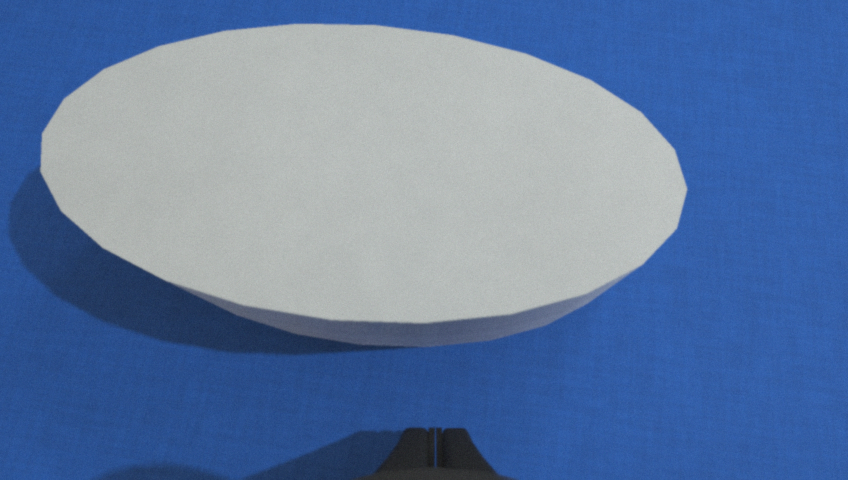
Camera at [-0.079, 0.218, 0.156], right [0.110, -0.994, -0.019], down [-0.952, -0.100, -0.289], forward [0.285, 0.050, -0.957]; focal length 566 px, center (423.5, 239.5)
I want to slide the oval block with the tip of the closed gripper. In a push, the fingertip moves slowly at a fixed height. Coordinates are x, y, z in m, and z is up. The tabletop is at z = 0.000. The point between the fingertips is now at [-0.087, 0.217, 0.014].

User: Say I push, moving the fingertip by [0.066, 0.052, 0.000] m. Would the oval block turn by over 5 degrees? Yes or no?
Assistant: Yes

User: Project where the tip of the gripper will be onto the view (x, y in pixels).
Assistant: [271, 167]
